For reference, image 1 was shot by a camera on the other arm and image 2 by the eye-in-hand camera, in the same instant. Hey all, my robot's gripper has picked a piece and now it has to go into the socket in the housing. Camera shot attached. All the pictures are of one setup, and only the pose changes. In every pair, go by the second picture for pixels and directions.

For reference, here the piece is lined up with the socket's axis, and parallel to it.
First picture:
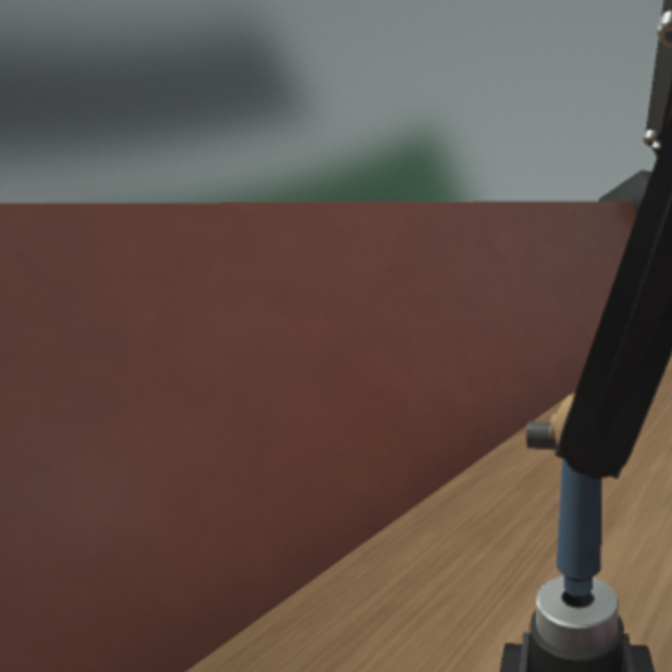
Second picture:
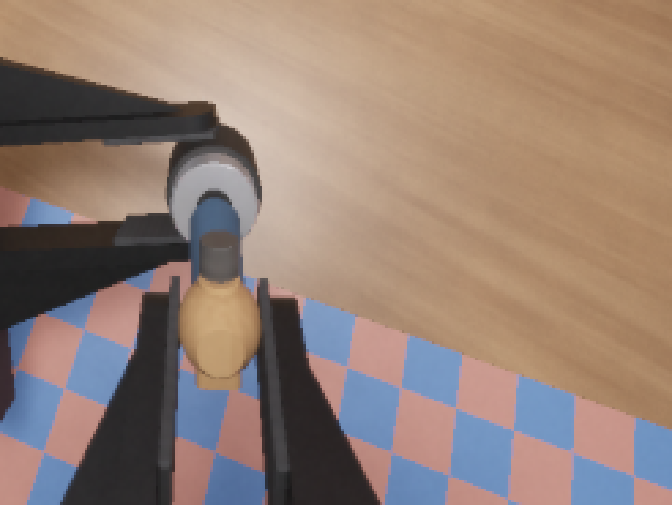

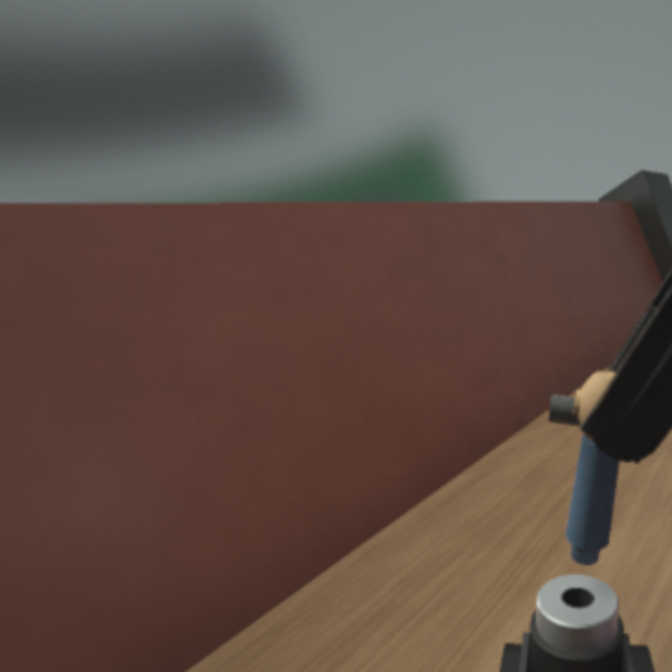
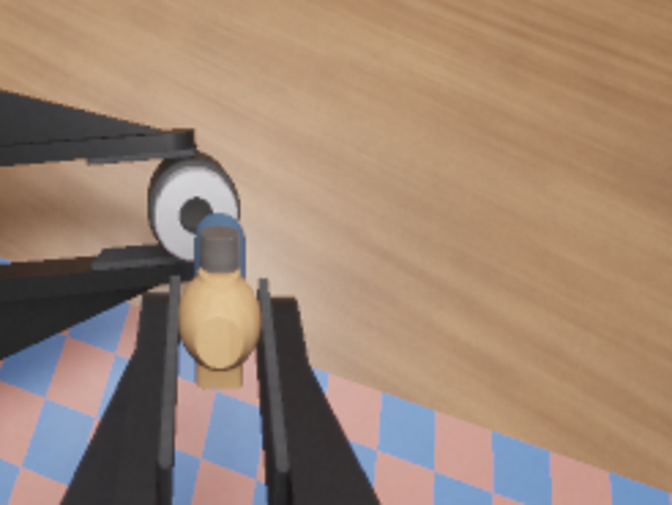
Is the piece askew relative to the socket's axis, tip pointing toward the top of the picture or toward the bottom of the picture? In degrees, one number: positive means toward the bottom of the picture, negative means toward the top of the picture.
-6
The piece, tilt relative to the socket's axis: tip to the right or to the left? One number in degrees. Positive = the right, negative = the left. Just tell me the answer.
7
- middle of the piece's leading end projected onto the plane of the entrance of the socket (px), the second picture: (216, 220)

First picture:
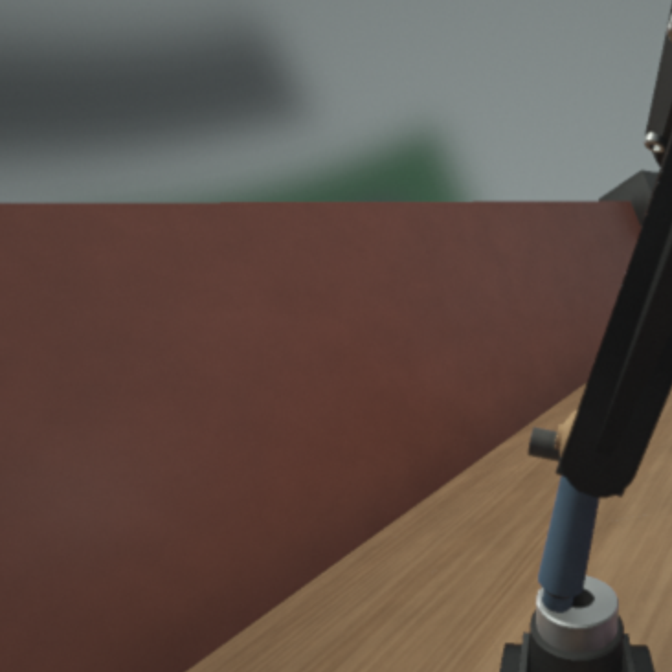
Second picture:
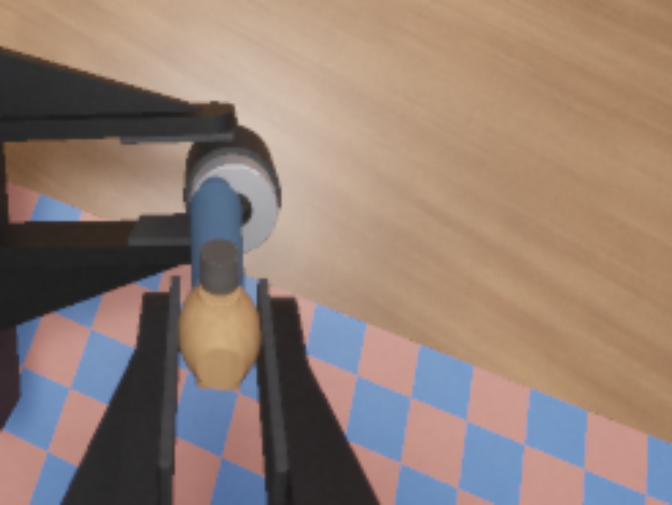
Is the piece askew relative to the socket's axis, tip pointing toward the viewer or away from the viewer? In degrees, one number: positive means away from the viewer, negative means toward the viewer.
-9
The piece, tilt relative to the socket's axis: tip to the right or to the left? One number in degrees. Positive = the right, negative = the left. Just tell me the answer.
1
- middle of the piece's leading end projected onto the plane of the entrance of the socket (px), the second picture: (215, 188)
